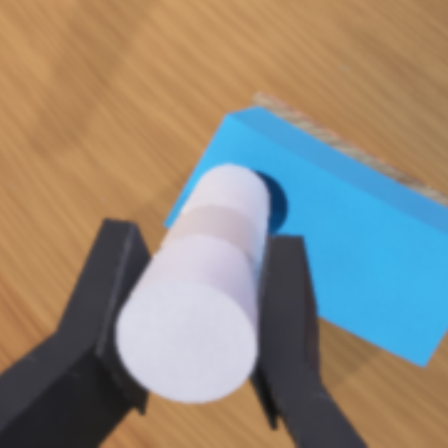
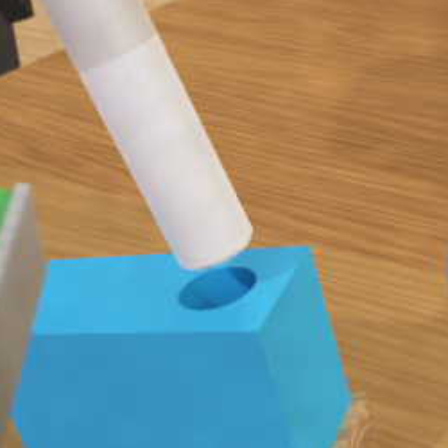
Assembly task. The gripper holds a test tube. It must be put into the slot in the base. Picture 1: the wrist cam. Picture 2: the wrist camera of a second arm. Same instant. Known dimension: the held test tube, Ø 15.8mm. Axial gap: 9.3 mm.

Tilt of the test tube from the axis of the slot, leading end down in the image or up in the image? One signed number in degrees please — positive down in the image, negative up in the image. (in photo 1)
-2
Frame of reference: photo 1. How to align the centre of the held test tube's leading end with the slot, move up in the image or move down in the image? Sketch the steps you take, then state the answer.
Leading end at (231,199), slot at (251,205)
Gap along the axis ≈ 9.3 mm
Pushed straight in, it lands at (240,193)
Its miss has a component of 11.0 px up in the image
Scale that way ≈ 4.28 px/mm
Offset = 11.0 / 4.28 = 2.6 mm
Answer: Down
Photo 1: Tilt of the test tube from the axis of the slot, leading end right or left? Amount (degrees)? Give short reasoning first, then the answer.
Leading end at (231,199)
50 mm back along its center line: (211,261)
If it were straight, that would be at (162,246)
The difference has a component of 48.4 px right
At about 6.28 px/mm, that's 48.4 / 6.28 = 7.7 mm
Its tail end leans asin(7.7 / 50) = 9° that way, so its leading end points left
Answer: Left, 9°
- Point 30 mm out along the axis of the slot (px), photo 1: (221,229)
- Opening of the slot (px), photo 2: (217,287)
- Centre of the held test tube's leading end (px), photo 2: (217,249)
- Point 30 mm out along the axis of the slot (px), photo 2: (173,152)
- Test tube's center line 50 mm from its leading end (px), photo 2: (98,14)
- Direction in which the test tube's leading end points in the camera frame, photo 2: [0.41, 0.84, 0.35]
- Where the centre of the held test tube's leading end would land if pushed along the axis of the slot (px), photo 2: (230,290)
